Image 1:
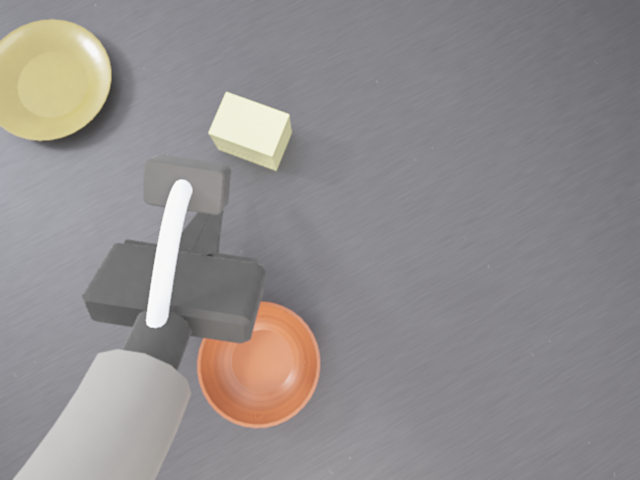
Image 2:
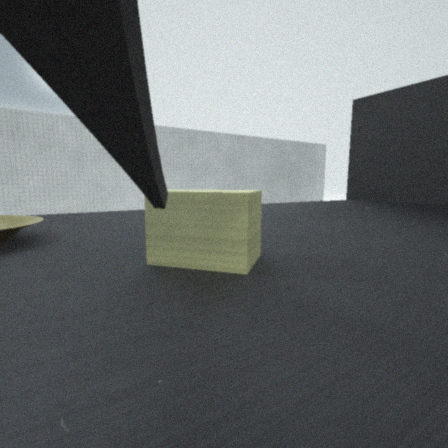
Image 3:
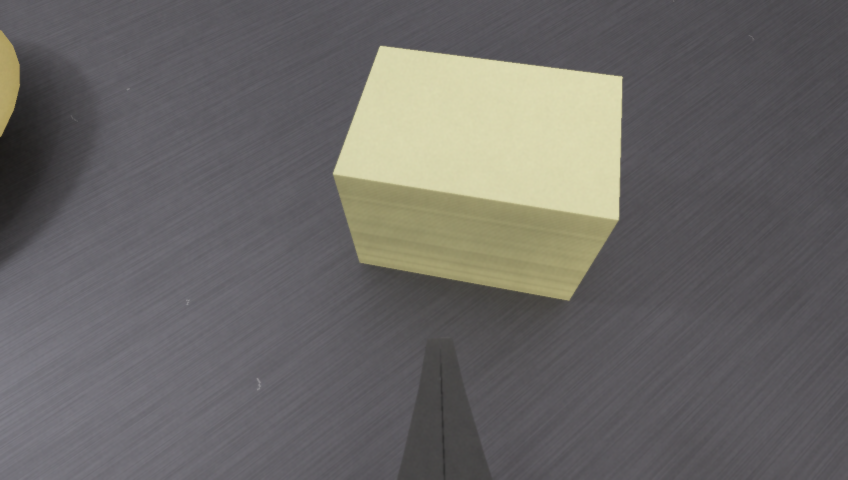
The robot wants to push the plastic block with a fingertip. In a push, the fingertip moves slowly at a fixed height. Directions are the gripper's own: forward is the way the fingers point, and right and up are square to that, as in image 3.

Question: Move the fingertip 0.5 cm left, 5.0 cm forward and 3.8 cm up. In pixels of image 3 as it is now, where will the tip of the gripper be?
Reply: [418, 128]

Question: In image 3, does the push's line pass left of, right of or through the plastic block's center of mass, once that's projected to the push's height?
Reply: Left of it

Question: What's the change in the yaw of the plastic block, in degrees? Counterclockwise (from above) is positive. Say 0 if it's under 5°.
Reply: -29
